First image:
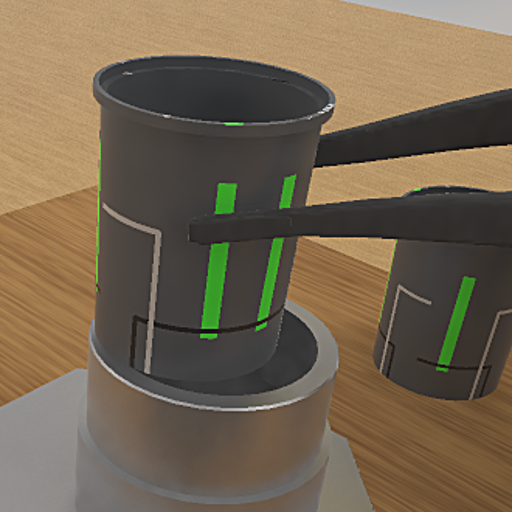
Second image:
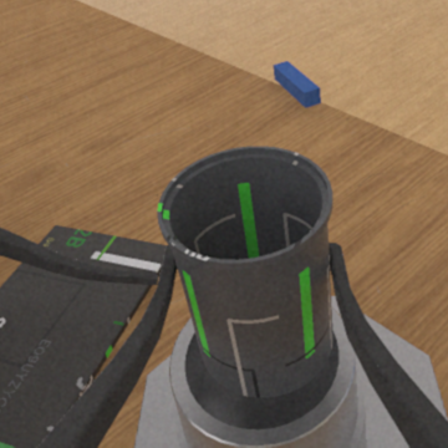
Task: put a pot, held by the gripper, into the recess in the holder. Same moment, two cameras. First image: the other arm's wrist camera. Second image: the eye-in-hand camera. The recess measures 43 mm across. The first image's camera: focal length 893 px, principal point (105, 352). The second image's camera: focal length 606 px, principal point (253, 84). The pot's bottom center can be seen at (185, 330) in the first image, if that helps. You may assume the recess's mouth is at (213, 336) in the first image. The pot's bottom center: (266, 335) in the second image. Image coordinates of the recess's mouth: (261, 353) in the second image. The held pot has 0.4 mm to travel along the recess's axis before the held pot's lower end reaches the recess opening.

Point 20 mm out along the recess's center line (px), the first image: (223, 248)
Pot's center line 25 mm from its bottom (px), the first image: (198, 219)
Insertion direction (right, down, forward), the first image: [-0.04, 0.85, 0.53]
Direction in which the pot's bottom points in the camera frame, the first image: [-0.05, 0.84, 0.53]
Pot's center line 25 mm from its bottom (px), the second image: (256, 272)
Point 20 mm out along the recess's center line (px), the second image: (253, 303)
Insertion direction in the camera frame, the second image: [0.11, 0.87, 0.48]
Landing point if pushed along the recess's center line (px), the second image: (266, 336)
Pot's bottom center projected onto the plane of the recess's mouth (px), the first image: (185, 331)
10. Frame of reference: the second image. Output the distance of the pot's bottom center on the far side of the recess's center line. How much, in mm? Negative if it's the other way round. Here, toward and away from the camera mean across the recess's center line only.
6
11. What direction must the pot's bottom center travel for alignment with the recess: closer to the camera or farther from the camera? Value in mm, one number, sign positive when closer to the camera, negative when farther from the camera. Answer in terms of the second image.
6
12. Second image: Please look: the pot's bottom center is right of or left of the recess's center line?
Right
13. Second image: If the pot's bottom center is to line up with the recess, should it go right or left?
Left
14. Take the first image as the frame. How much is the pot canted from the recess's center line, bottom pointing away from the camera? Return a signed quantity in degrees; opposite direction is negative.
0
